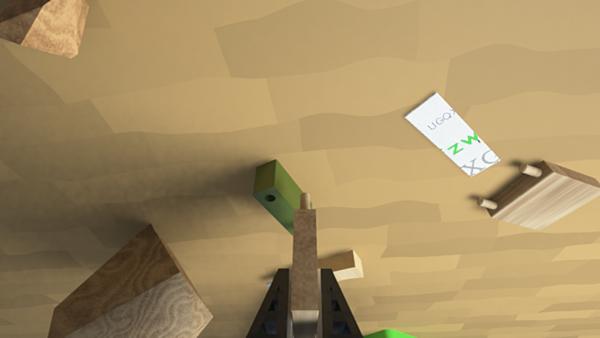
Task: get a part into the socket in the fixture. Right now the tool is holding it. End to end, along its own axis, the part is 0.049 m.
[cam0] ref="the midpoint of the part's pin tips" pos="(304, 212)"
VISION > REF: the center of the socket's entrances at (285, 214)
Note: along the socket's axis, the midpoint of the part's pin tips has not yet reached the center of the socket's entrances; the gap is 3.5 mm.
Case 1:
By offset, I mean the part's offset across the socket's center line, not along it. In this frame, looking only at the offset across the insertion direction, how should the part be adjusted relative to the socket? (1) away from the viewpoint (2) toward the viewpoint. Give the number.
1
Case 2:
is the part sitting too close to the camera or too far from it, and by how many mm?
too close to the camera, 5.7 mm
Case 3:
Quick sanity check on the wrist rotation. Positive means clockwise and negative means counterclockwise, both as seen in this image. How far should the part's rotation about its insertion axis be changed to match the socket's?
-28°
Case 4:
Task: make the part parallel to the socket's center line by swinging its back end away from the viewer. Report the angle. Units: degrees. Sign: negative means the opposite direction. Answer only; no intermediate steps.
-3
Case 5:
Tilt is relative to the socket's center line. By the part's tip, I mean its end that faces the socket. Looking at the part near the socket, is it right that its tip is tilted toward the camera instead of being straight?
Yes
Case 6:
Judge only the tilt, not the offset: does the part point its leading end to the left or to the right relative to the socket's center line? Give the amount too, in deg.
1° right
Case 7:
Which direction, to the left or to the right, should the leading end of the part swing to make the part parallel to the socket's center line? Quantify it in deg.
1° left
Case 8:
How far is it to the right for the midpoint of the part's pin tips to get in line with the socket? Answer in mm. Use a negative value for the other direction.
-9.3
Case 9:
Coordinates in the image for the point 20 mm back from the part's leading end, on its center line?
(304, 253)
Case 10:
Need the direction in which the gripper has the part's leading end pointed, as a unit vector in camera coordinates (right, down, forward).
[0.01, -0.74, 0.67]
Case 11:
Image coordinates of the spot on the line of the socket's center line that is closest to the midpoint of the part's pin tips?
(284, 220)
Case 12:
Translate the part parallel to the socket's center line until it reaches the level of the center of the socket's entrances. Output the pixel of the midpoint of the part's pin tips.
(304, 206)
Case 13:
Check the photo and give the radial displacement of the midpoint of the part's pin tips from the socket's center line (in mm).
10.9
